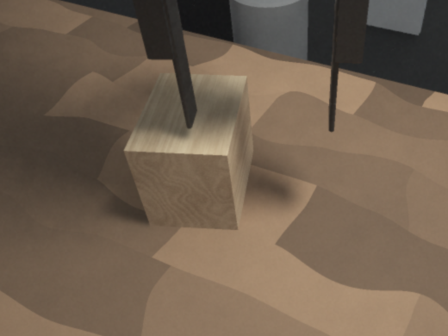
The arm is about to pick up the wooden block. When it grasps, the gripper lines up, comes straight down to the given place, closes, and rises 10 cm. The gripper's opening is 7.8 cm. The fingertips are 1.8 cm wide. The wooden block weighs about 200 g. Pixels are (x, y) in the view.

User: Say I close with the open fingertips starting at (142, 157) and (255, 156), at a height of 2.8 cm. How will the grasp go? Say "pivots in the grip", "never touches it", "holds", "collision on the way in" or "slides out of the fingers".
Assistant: holds
